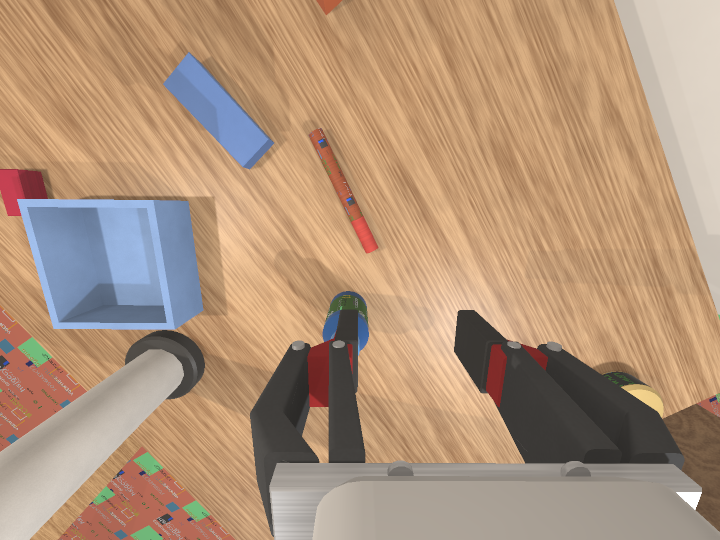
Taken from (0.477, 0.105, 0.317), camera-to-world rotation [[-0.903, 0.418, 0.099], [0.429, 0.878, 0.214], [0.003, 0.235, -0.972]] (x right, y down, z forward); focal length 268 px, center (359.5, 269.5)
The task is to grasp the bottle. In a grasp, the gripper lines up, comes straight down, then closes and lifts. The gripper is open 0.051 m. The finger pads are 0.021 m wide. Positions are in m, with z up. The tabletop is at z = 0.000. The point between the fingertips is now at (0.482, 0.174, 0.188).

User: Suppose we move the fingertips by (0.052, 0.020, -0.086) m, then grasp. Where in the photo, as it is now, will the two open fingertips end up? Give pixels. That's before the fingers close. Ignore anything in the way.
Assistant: (314, 329) and (372, 329)

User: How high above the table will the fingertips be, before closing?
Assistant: 0.103 m

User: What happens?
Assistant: The fingers miss it, and close on air.

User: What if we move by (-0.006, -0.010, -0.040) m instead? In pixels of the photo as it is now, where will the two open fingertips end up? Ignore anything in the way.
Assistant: (360, 287) and (437, 287)

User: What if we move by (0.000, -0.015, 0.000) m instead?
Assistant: (345, 307) and (445, 307)

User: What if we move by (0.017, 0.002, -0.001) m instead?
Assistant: (330, 346) and (425, 346)

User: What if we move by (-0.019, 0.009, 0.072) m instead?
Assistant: (436, 457) and (630, 458)
